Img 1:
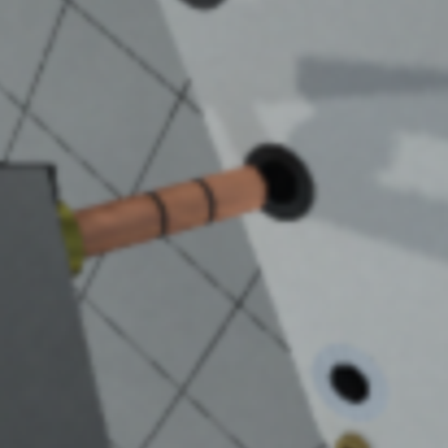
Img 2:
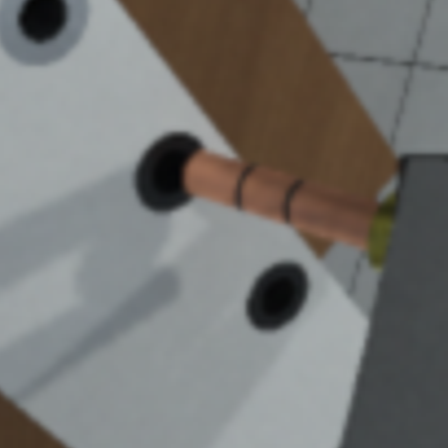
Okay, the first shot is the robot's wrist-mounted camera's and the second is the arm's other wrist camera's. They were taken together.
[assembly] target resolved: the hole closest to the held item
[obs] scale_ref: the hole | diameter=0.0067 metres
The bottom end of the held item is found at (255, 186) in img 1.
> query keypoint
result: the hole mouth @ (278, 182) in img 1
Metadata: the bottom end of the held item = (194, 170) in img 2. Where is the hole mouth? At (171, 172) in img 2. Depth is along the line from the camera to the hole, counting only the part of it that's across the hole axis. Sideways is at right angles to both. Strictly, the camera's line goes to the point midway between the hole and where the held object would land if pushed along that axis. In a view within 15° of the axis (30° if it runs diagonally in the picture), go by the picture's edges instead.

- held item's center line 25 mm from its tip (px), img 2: (353, 219)
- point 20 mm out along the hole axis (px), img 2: (257, 228)
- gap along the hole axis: 2.3 mm
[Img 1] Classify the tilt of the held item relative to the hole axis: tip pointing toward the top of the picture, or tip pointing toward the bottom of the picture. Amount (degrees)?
down, 16°
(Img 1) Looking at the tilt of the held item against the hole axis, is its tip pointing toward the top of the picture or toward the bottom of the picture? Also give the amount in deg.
down, 16°
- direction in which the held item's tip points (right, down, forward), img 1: [0.91, -0.16, 0.39]
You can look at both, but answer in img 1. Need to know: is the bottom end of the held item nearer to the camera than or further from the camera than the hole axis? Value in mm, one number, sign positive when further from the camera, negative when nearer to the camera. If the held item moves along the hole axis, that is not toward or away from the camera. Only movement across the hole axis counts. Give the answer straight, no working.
1.7
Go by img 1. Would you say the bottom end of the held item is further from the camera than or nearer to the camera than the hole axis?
further
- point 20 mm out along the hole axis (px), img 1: (192, 244)
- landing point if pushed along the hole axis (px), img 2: (184, 164)
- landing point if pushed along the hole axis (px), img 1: (265, 179)
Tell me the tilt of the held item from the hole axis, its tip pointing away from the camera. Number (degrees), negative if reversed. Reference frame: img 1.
-12
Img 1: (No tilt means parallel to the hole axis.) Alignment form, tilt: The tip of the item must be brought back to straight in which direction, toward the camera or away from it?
The tip must be brought back 12° away from the camera.
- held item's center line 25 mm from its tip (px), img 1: (98, 229)
